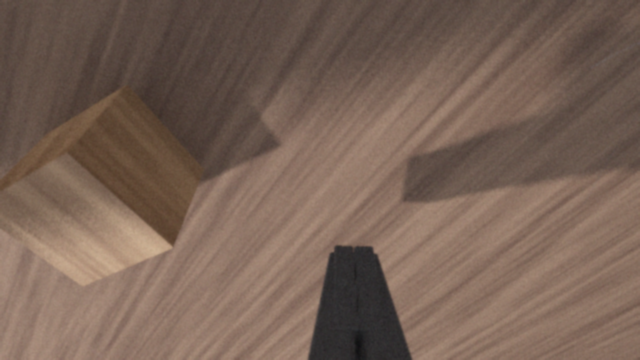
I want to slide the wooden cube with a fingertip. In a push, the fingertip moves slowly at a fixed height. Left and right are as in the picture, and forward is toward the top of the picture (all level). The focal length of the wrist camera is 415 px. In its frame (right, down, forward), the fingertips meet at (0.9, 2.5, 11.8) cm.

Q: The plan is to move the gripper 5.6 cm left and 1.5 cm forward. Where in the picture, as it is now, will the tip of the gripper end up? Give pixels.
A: (141, 227)

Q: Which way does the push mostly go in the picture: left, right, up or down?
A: left

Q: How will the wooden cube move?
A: It slides along with almost no turn.
